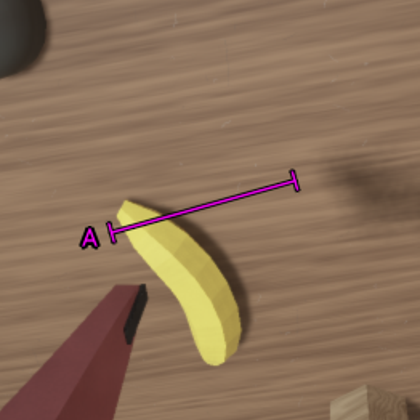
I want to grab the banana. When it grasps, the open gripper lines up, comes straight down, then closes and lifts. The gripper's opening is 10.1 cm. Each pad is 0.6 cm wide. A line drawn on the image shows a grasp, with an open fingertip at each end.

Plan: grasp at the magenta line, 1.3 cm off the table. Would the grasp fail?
Yes
